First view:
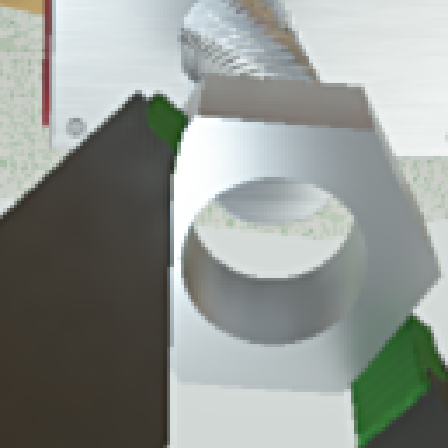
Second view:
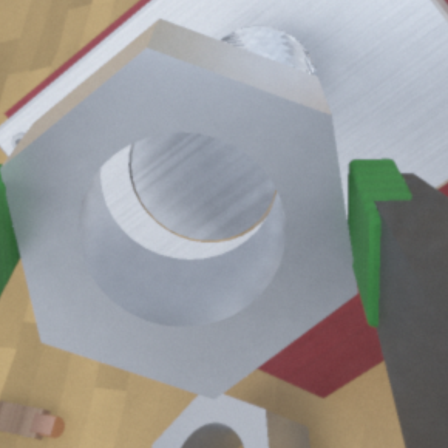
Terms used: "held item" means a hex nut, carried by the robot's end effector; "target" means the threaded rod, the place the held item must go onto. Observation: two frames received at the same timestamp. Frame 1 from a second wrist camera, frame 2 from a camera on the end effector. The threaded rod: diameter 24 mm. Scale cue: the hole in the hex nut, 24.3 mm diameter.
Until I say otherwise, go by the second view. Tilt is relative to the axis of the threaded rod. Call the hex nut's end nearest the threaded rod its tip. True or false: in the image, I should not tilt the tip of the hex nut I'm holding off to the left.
True
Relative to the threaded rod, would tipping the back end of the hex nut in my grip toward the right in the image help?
No
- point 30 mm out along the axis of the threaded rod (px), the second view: (150, 253)
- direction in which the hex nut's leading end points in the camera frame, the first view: [0.00, -0.23, 0.97]
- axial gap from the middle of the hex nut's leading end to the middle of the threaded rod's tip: 10 mm
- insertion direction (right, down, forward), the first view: [-0.14, -0.33, 0.93]
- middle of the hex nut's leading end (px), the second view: (189, 176)
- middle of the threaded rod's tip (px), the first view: (276, 163)
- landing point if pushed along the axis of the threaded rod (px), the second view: (204, 155)
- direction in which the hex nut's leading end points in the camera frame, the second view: [-0.01, -0.25, 0.97]
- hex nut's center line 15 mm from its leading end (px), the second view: (184, 215)
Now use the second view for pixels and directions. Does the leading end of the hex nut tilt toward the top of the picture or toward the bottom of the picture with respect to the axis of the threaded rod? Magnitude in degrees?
1 deg down
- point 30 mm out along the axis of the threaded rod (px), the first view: (308, 267)
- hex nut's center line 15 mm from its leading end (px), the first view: (273, 247)
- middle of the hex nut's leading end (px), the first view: (272, 204)
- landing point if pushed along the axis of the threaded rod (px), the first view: (264, 174)
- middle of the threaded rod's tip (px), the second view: (203, 171)
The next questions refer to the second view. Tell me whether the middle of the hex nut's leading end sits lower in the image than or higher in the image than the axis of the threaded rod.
higher
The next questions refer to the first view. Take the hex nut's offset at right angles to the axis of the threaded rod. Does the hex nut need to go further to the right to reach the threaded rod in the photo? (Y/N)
Y
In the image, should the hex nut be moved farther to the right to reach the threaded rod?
Yes
